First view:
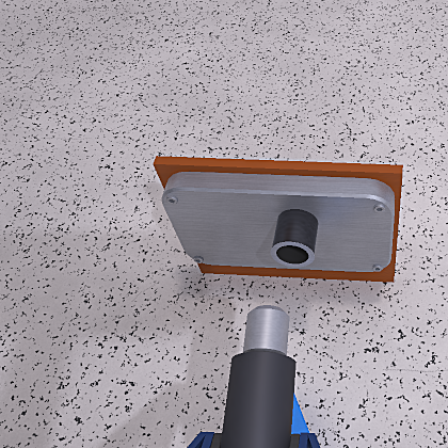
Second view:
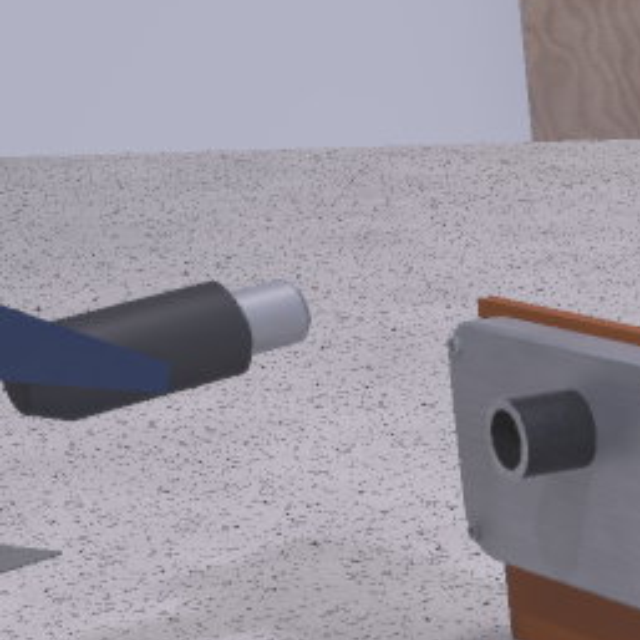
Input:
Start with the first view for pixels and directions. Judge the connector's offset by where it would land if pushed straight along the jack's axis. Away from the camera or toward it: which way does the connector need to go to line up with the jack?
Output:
away

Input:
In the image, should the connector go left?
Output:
No

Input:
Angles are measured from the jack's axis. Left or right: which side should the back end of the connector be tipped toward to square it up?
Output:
Left

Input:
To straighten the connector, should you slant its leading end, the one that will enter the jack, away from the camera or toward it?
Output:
away
